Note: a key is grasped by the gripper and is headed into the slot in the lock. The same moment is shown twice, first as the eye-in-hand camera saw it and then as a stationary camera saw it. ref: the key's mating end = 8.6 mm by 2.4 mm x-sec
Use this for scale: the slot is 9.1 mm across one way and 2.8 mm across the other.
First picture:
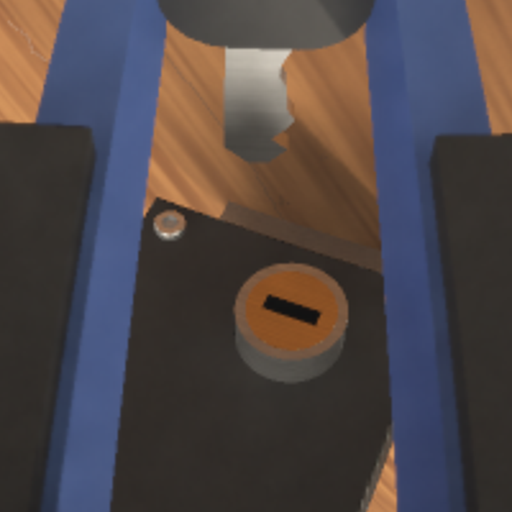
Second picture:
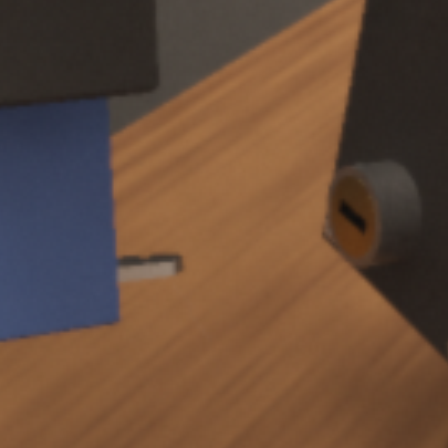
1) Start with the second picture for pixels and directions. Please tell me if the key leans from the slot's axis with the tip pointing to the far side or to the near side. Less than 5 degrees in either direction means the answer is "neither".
neither

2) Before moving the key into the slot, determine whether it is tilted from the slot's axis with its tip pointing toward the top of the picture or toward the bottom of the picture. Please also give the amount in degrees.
Down, 1 degree

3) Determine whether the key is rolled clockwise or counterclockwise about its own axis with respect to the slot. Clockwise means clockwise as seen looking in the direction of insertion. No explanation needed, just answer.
Counterclockwise

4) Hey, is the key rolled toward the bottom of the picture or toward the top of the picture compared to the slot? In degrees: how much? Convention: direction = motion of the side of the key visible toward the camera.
Up, 21 degrees

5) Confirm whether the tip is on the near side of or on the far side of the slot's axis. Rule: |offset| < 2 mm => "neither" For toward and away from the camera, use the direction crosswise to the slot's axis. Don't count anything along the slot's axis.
Near side

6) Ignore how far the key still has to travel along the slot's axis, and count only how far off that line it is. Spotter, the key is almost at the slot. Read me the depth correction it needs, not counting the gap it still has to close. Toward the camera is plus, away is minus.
-5 mm

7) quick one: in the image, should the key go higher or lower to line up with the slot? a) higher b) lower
a

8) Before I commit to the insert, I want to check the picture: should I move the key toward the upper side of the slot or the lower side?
Move it toward the upper side in the picture.
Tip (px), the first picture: (257, 155)
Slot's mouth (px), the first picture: (291, 310)
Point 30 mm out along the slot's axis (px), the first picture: (300, 200)
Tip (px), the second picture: (180, 261)
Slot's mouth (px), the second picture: (353, 216)
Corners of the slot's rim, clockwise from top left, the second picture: (341, 197), (367, 222), (364, 236), (338, 211)
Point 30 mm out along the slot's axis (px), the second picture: (200, 238)
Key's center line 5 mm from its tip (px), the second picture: (152, 265)
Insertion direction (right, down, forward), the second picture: [0.93, -0.13, 0.36]
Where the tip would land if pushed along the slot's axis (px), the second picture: (371, 234)
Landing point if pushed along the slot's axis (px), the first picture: (255, 297)
